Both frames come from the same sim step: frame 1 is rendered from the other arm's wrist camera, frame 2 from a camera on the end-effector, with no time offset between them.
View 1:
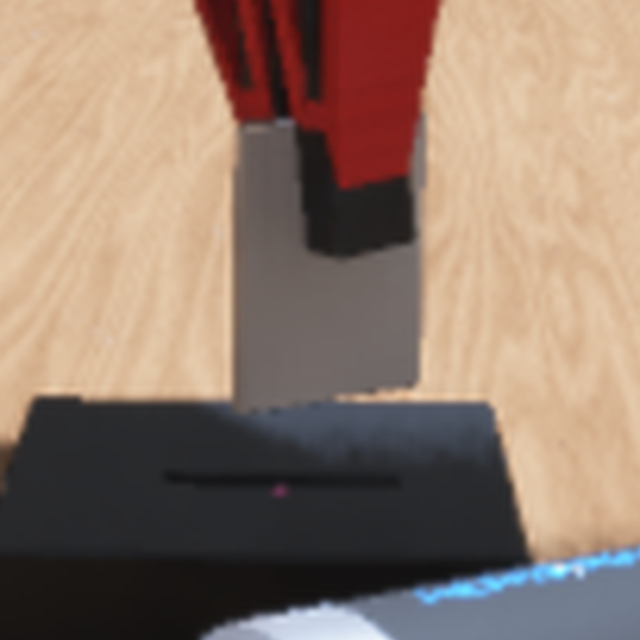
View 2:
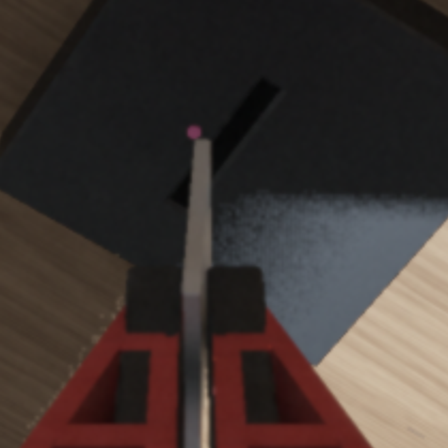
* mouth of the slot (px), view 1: [280, 479]
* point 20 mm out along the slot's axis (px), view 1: [282, 307]
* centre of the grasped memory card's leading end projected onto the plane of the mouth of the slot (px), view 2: [205, 173]

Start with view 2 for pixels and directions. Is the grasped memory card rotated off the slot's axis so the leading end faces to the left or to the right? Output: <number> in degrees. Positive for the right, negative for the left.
0
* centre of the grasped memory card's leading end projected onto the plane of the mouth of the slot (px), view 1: [327, 479]
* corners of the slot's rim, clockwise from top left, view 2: [261, 80], [281, 92], [187, 212], [168, 201]
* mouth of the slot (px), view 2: [223, 148]
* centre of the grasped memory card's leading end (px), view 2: [203, 211]

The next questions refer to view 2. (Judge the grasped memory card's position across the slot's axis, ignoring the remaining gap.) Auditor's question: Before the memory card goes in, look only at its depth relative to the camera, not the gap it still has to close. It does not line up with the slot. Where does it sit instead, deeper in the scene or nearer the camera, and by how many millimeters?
Deeper in the scene, 4.6 mm

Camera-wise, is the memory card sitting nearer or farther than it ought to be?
farther
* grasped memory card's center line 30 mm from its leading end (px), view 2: [193, 364]
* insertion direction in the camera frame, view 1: [-0.02, 0.99, 0.12]

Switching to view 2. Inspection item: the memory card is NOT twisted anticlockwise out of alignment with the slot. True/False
False

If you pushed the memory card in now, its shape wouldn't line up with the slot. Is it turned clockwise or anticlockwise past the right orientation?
It's turned anticlockwise past it.
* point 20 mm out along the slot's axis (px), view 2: [219, 231]
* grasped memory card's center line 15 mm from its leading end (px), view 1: [329, 268]

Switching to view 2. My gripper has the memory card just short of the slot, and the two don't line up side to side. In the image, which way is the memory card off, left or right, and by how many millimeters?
Left, 2.4 mm

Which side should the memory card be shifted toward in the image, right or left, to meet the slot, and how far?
Right, 2.4 mm
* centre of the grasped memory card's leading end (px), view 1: [328, 398]
